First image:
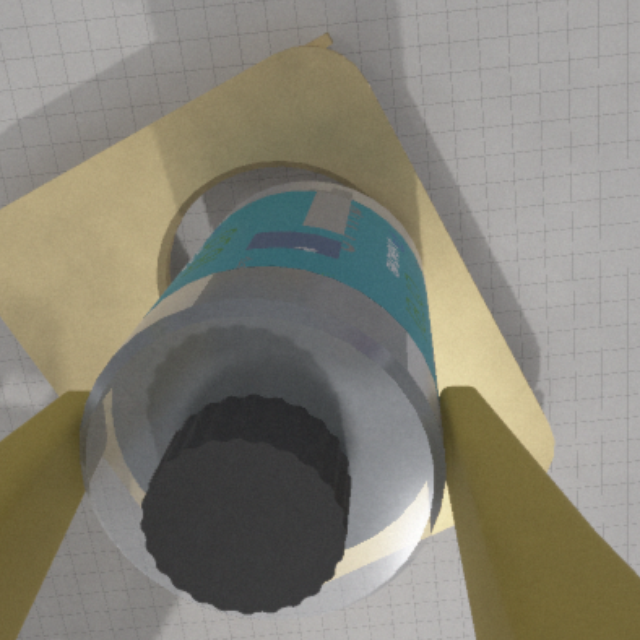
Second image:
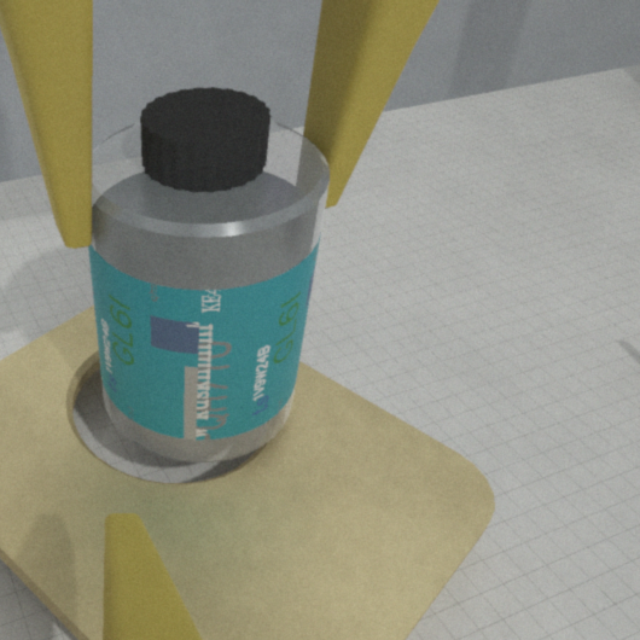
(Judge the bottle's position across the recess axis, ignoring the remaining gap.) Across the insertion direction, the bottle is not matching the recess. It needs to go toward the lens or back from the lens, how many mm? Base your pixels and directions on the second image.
Toward the lens, 3 mm.
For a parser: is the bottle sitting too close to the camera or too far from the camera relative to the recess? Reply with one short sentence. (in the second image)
It is too far from the camera.
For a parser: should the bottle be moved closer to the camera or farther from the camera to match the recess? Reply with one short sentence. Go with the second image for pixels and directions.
It should be moved closer to the camera.
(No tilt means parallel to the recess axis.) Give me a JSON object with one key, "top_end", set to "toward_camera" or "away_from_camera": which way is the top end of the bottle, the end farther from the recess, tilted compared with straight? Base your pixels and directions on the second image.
{"top_end": "toward_camera"}
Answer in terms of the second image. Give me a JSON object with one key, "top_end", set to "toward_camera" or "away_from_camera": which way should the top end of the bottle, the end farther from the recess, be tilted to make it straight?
{"top_end": "away_from_camera"}
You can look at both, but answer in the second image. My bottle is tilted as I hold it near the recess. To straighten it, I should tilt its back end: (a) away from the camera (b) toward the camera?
a
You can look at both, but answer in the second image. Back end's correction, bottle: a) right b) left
a
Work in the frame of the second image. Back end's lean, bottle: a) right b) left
b
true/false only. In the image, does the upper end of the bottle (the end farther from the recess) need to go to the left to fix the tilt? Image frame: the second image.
false
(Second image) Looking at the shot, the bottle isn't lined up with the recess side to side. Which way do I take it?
Left
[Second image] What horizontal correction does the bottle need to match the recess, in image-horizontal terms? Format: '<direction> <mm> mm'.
left 8 mm
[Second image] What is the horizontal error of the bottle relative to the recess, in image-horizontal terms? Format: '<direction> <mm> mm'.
right 8 mm
